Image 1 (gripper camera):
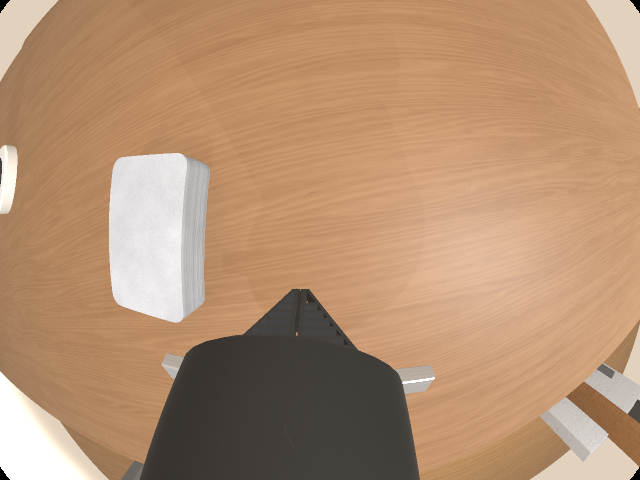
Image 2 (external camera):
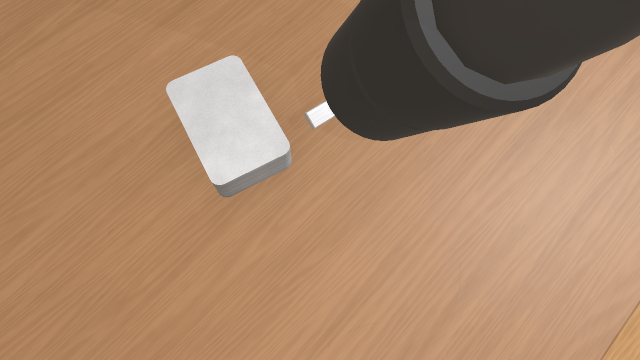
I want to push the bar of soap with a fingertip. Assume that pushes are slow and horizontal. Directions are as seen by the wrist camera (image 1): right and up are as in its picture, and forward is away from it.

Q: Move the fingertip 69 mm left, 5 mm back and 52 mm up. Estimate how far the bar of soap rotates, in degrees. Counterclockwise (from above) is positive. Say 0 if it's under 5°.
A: 31
